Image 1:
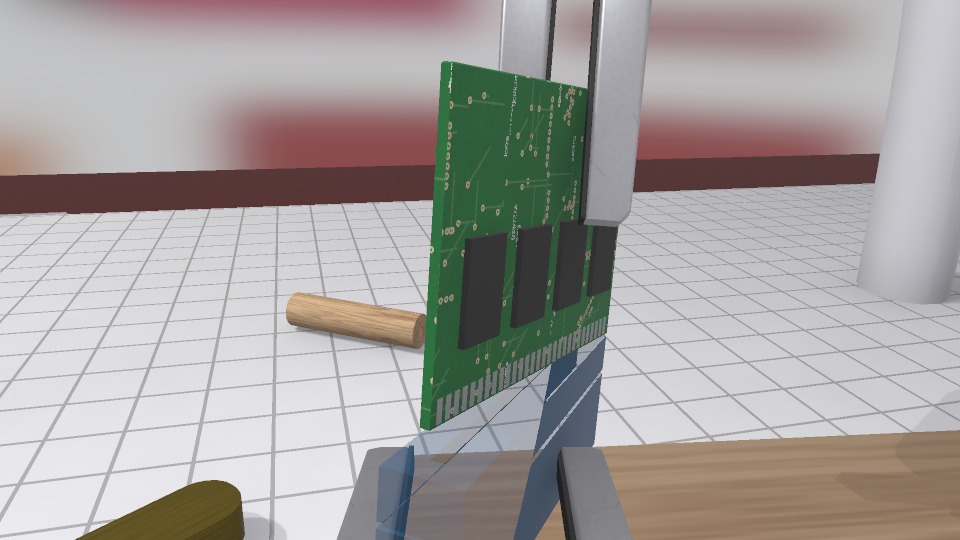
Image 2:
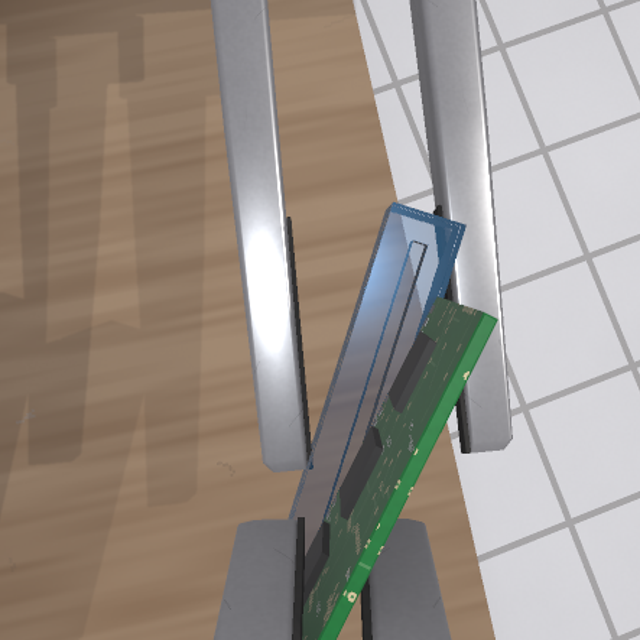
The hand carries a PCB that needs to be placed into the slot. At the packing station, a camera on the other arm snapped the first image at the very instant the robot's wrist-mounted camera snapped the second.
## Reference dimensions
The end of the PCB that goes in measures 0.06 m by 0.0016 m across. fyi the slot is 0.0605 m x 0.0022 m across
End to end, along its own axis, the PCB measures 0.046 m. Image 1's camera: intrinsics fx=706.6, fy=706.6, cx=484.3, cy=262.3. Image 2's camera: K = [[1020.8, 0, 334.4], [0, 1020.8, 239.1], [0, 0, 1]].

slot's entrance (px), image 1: (522, 383)
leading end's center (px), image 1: (532, 371)
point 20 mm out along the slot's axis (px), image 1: (533, 259)
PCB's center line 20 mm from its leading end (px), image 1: (543, 252)
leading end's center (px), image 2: (346, 487)
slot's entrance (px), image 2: (356, 445)
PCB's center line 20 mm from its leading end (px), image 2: (347, 523)
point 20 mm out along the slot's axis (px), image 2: (360, 475)
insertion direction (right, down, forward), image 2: [0.00, 0.02, 1.00]
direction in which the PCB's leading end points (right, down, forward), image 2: [0.00, 0.02, 1.00]
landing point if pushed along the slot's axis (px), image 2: (346, 487)
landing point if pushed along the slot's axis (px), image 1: (532, 372)
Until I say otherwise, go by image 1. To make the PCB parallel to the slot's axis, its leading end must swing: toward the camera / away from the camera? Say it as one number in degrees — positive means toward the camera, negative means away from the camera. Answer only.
0
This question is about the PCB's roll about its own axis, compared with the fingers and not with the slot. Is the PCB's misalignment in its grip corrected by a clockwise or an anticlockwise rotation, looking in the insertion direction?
Anticlockwise
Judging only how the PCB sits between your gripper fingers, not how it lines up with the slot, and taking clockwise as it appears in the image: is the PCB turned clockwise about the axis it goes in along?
Yes
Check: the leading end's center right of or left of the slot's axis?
right
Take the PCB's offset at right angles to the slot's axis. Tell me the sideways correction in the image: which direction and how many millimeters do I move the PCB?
Left, 1.4 mm
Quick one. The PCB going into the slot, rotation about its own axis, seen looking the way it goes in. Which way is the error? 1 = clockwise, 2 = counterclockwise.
1
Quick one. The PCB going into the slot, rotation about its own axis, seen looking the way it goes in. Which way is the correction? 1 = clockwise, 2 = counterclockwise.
2
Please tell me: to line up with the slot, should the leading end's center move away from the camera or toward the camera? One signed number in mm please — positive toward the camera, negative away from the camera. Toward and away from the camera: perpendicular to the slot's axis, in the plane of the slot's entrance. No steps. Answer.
5.9
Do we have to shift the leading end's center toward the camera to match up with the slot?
yes
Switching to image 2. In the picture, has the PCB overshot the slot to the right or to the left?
It has overshot to the left.
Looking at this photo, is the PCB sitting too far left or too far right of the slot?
It's sitting too far left.
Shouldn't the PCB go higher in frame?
Yes
